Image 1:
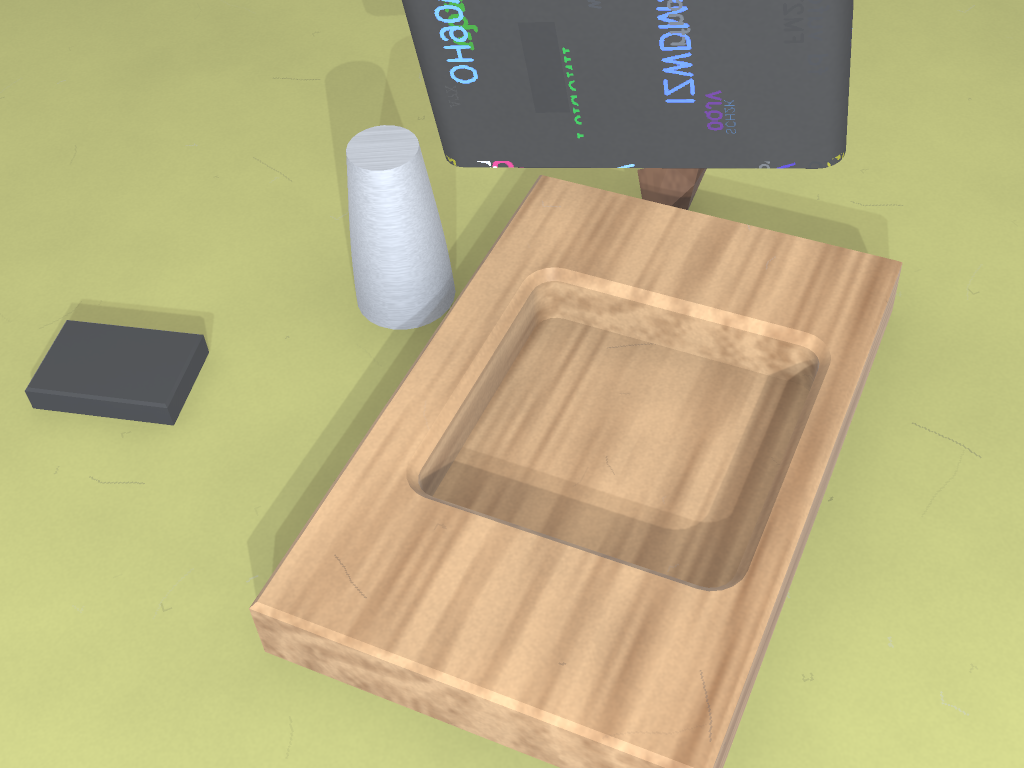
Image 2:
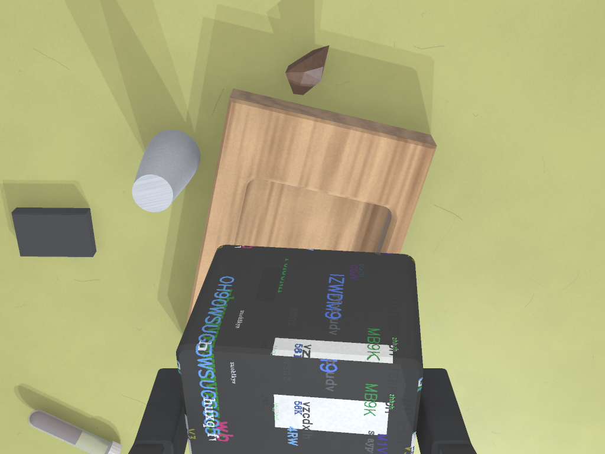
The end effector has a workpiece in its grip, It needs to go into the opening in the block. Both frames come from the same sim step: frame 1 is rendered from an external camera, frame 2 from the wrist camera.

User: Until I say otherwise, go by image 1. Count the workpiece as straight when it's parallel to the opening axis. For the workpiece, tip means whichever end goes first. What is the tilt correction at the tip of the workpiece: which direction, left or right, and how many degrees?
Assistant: Left, 6°

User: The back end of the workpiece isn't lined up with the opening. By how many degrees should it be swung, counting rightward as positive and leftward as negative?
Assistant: +6°

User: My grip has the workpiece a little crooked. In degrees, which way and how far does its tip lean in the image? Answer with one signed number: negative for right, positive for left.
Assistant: -6°

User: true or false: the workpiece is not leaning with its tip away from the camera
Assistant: false

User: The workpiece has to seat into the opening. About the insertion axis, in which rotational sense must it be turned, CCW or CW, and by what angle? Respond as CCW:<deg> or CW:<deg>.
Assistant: CW:13

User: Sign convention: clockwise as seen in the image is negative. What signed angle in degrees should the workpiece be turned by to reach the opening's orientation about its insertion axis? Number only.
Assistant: -13

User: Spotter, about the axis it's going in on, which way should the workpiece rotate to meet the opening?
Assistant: Clockwise

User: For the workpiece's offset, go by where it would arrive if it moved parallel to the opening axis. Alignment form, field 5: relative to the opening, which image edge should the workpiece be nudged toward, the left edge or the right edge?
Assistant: Left edge

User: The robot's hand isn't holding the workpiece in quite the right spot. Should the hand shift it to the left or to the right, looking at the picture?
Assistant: It should shift it to the left.

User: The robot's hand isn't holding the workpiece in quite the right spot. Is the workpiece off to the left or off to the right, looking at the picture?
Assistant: It's off to the right.

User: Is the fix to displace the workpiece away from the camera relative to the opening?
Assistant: No

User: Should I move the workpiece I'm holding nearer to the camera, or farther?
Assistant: I should move it nearer.
